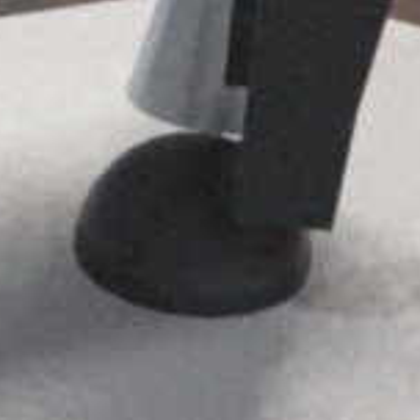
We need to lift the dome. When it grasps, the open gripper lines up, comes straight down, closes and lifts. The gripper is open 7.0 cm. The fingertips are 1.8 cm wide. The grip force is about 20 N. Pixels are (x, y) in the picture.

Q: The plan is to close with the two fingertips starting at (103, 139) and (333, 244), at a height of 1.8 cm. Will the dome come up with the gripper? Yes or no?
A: No
